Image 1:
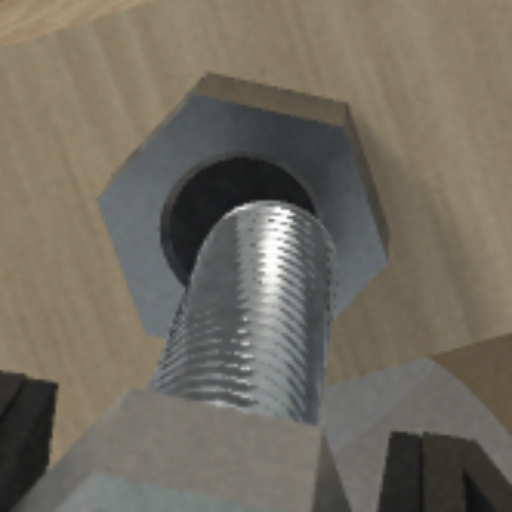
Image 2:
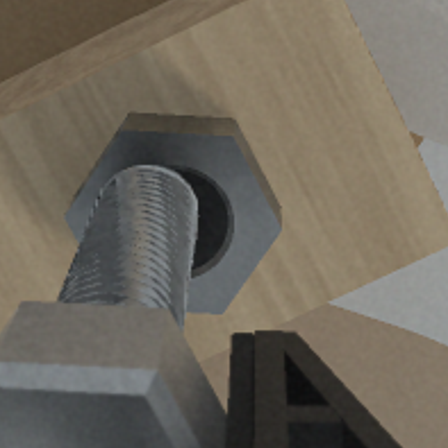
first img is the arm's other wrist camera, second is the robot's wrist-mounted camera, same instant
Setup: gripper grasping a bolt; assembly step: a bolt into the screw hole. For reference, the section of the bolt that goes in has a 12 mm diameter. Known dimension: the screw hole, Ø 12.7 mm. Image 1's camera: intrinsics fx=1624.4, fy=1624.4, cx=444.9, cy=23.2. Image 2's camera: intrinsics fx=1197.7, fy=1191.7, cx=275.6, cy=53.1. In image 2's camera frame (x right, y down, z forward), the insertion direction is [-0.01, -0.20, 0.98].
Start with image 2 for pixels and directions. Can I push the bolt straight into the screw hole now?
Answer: No. Shift the bolt 3.1 mm right and 1.3 mm to the far side. Then push it straight in.
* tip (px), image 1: x=270, y=264
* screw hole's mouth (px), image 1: x=243, y=232
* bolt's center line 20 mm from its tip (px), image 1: x=244, y=360
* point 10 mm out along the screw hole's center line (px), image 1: x=229, y=273
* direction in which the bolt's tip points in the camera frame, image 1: [-0.01, -0.20, 0.98]
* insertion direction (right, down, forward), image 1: [-0.01, -0.20, 0.98]
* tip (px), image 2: x=148, y=212
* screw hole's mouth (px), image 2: x=173, y=223
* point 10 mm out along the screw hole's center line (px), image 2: x=166, y=255
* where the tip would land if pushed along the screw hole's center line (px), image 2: x=149, y=207
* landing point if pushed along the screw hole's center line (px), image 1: x=271, y=258

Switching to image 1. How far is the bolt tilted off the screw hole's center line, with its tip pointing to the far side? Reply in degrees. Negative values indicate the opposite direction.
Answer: 0

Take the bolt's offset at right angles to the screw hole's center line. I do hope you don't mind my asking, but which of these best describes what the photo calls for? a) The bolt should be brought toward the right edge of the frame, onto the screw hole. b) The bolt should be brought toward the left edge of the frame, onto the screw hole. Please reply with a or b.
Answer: b
